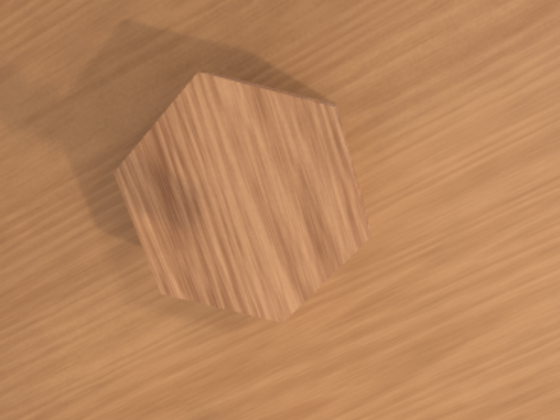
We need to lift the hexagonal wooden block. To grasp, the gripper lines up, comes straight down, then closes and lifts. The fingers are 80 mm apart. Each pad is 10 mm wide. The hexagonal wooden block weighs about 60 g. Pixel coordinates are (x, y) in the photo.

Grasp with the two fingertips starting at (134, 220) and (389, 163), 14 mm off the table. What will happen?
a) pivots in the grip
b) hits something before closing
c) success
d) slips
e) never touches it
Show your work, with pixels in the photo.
Way in: clear.
The fingers overlap it by 15 mm from their tips.
Width at the pads: 63 mm
Once gripped, the pads press on it head-on.
Weight: about 60 g
Center of mass: (251, 196), 1 mm horizontally from the middle of where it's gripped
The pads can hold that.
Answer: c
